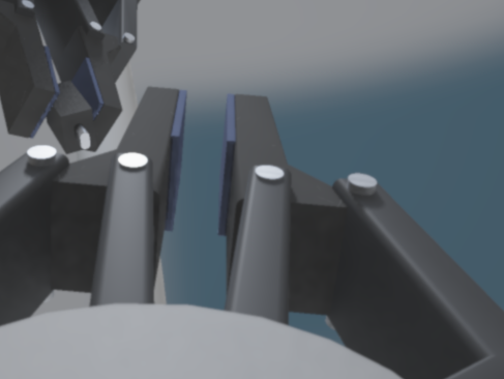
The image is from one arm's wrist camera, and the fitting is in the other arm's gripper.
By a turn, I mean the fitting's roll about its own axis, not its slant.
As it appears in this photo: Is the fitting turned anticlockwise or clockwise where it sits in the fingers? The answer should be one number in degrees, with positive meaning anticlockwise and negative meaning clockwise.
30
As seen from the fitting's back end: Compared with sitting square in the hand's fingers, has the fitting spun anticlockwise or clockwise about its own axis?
Clockwise
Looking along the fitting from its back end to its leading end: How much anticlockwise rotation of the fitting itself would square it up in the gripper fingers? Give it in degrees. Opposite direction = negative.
30
